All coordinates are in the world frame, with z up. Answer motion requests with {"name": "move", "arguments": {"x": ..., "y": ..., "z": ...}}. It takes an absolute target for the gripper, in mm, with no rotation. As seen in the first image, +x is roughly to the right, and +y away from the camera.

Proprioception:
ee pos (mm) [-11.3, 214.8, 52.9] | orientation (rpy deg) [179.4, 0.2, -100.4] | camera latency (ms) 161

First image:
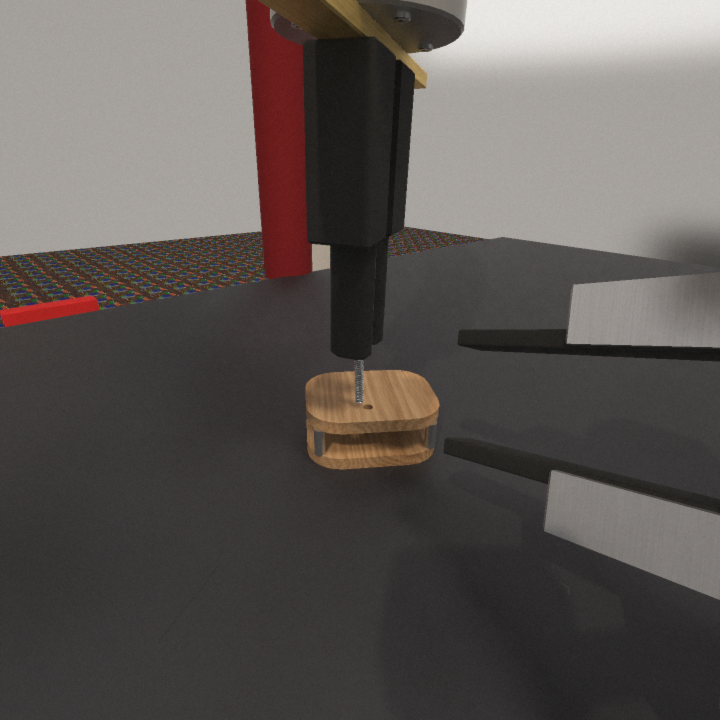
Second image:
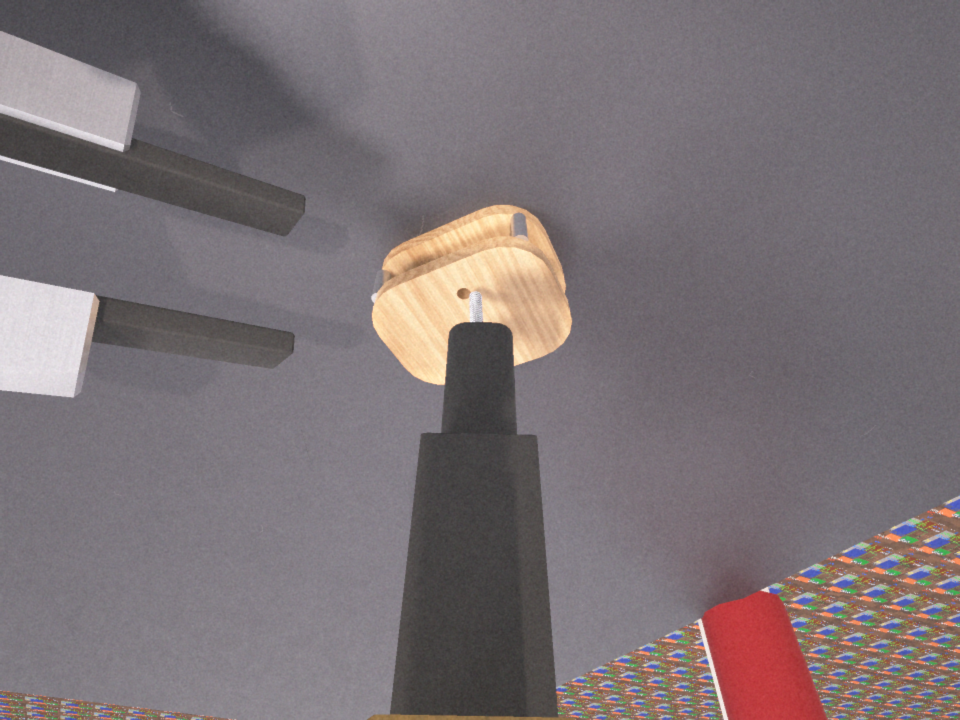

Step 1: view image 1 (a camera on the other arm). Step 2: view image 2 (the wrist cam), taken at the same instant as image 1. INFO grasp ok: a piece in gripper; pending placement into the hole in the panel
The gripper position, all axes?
[-11.3, 214.8, 52.9]
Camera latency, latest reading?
161 ms
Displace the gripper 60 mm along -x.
{"name": "move", "arguments": {"x": -71.3, "y": 214.8, "z": 52.9}}
